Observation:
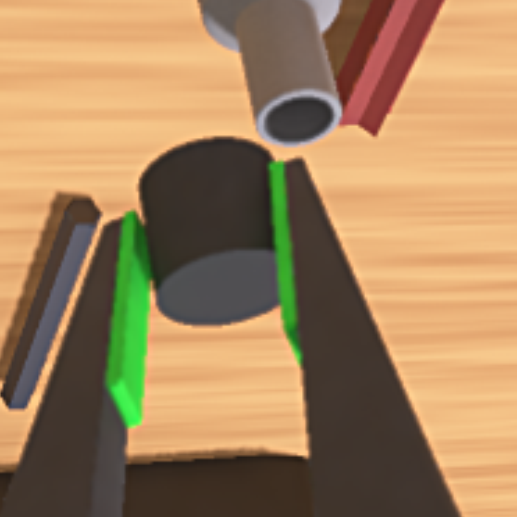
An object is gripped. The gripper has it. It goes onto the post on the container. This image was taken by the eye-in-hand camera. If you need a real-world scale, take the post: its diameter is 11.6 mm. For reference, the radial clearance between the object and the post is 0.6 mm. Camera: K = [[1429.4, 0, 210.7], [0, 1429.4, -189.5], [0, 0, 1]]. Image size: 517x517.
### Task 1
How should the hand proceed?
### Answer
Swing the object's back end 5 degrees toward the viewer, pivoting on its leading end. Shift the object 13 mm to the right and 2 mm away from the viewer. Then push it straight on.

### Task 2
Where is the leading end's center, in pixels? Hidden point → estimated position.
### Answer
(206, 175)

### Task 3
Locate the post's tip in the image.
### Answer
(298, 119)

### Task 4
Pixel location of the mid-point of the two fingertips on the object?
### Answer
(211, 204)

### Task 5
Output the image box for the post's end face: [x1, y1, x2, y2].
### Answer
[255, 90, 342, 148]

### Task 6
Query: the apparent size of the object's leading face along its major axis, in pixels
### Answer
140 px

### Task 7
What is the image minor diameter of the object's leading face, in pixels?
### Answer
75 px

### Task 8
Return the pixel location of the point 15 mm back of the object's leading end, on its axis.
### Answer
(228, 284)

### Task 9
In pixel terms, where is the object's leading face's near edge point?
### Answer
(197, 138)

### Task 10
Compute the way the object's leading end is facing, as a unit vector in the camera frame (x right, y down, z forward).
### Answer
[-0.17, -0.68, 0.71]

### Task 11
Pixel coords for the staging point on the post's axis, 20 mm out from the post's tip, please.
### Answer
(330, 250)

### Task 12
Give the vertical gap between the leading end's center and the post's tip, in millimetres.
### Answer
7 mm

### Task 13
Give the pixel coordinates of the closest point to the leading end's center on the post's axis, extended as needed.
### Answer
(309, 164)

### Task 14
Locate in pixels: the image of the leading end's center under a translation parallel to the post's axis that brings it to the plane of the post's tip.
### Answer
(199, 130)
